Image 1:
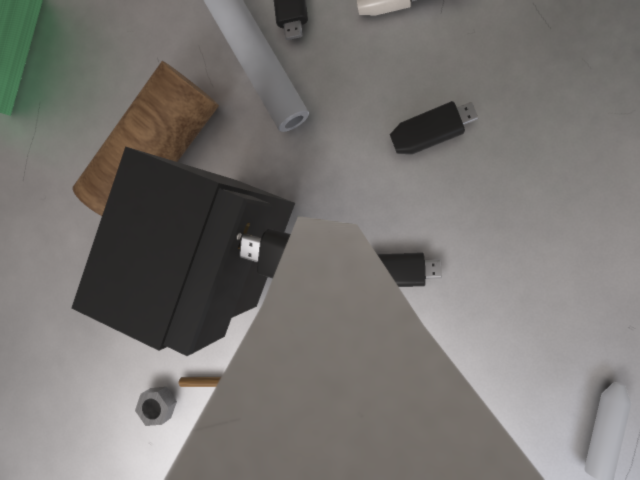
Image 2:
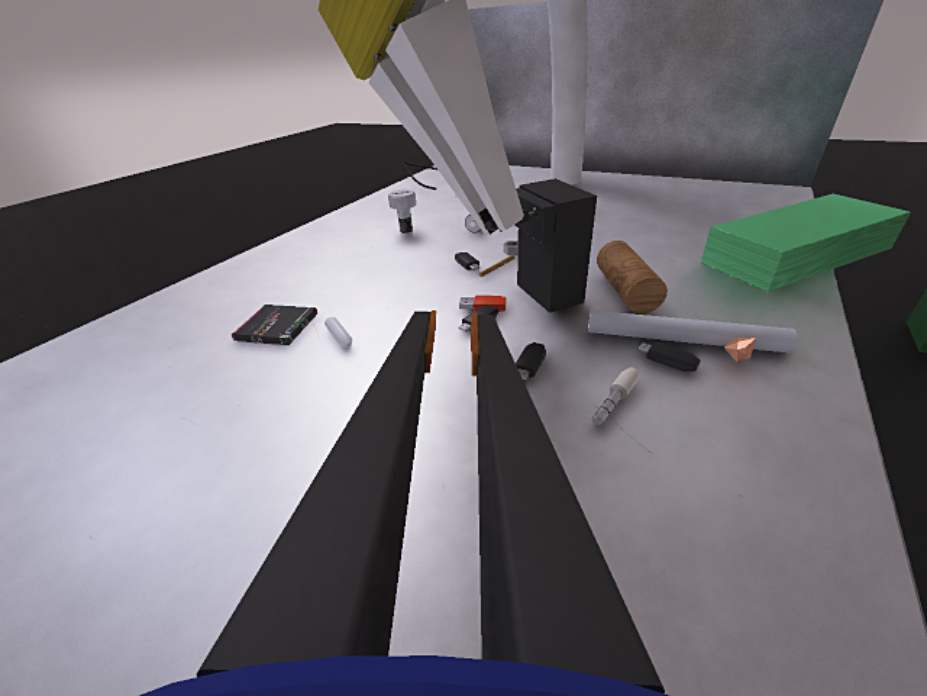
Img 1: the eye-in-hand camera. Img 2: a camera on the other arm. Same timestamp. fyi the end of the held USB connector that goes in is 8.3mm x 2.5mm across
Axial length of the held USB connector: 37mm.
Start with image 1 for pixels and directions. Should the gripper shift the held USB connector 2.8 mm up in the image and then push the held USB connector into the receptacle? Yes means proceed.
No. Tilt the held USB connector's back end 7° down in the image, pivoting on its tip. Roll it 23° clockwise, as seen from its back end. Then make that move, and guide it straight in.
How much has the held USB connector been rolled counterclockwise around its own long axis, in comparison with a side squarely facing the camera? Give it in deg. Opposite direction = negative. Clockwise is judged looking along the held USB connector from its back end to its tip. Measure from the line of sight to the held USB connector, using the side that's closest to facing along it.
30
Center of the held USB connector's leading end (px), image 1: (242, 245)
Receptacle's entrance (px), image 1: (243, 236)
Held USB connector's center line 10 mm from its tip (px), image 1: (272, 253)
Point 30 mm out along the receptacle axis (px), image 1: (333, 272)
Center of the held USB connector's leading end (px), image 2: (531, 213)
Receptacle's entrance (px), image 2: (534, 214)
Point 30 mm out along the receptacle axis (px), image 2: (496, 222)
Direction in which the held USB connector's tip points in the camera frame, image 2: [0.87, -0.33, 0.36]
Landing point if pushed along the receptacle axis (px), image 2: (532, 213)
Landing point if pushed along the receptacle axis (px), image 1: (240, 244)
